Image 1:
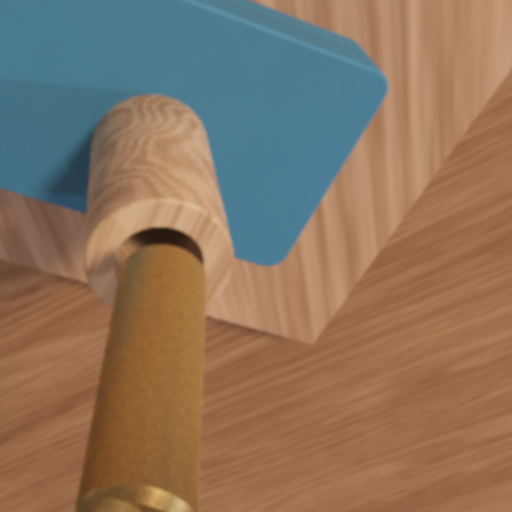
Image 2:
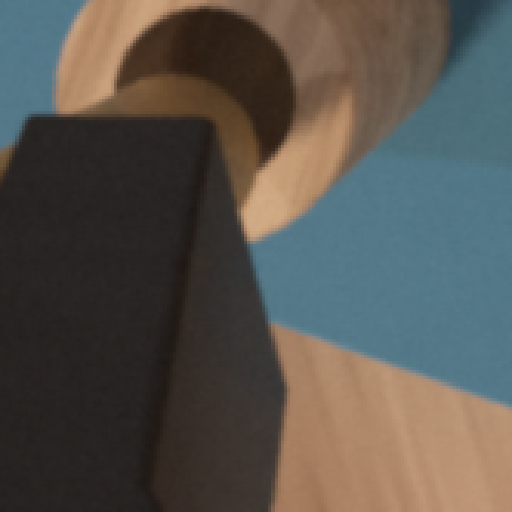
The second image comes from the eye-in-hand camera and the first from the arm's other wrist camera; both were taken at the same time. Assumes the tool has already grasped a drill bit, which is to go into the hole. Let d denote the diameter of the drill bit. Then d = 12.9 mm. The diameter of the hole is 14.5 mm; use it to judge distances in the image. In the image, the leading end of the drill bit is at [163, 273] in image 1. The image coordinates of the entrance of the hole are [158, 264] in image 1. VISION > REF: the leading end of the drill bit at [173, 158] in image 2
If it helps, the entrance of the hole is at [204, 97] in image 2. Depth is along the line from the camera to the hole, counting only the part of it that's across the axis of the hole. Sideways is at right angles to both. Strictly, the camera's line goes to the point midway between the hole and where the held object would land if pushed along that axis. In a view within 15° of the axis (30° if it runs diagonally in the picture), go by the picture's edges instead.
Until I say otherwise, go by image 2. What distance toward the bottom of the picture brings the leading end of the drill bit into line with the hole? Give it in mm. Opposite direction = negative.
-2.7
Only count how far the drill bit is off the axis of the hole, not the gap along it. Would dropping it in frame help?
No
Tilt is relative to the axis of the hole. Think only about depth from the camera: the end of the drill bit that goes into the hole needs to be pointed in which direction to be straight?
Toward the camera
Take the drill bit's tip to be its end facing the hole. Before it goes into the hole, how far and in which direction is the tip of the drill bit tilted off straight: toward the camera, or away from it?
8° away from the camera
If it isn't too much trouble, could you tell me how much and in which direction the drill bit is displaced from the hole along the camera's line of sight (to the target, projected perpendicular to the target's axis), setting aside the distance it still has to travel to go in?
2.0 mm away from the camera
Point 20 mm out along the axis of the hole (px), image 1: [165, 351]
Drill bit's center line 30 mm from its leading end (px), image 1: [144, 441]
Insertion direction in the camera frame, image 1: [0.00, -0.62, 0.78]
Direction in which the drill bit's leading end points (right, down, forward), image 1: [0.12, -0.66, 0.74]
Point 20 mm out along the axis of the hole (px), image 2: [115, 150]
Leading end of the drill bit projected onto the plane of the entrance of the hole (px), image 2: [201, 140]
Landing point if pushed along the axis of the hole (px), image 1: [160, 247]
